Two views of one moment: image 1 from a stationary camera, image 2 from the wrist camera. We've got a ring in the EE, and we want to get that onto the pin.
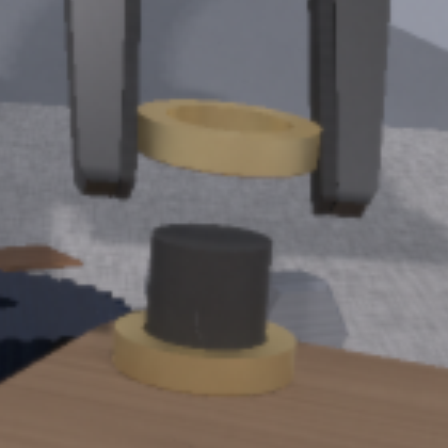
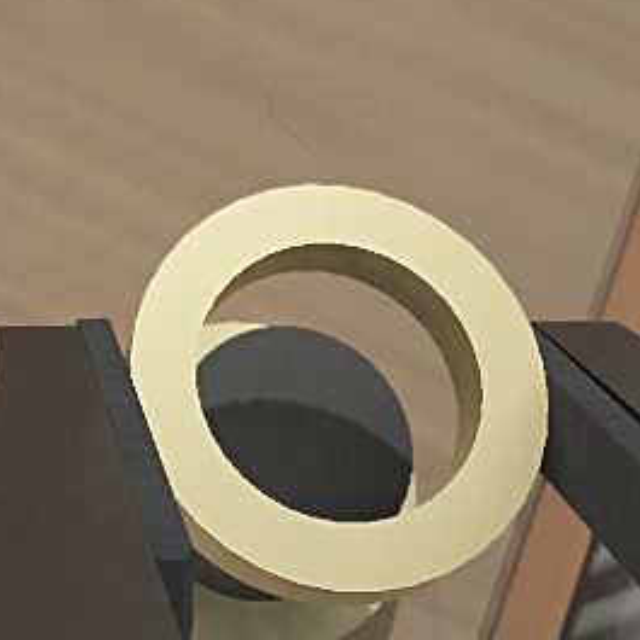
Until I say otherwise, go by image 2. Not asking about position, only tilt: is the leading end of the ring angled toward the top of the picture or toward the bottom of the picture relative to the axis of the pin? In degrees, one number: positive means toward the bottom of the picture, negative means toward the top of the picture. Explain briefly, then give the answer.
Leading end at [320, 401]
10 mm back along its center line: [359, 351]
If it were straight, that would be at [365, 355]
The difference has a component of 4.1 px toward the top of the picture
At about 18.36 px/mm, that's 4.1 / 18.36 = 0.2 mm
Its back end leans asin(0.2 / 10) = 1° that way, so its leading end points toward the bottom of the picture
So: 1
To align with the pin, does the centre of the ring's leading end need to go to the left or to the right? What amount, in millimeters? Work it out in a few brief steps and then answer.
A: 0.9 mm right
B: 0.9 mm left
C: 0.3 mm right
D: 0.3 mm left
Leading end at [320, 401], pin at [292, 443]
Gap along the axis ≈ 10.6 mm
Pushed straight on, it lands at [279, 442]
Its miss has a component of 13.5 px to the left
Scale that way ≈ 15.5 px/mm
Offset = 13.5 / 15.5 = 0.9 mm
So: A
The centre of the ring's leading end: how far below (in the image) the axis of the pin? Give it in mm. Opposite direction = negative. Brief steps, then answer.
Leading end at [320, 401], pin at [292, 443]
Gap along the axis ≈ 10.6 mm
Pushed straight on, it lands at [279, 442]
Its miss has a component of 0.5 px toward the top of the picture
Scale that way ≈ 15.66 px/mm
Offset = 0.5 / 15.66 = 0.0 mm
So: 0.0
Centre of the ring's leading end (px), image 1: [224, 156]
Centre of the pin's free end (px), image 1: [212, 237]
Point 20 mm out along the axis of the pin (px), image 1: [223, 83]
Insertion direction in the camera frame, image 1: [-0.06, 0.99, 0.12]
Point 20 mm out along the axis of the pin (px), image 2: [379, 359]
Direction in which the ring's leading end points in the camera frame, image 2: [-0.01, 0.44, 0.90]
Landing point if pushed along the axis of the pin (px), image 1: [218, 237]
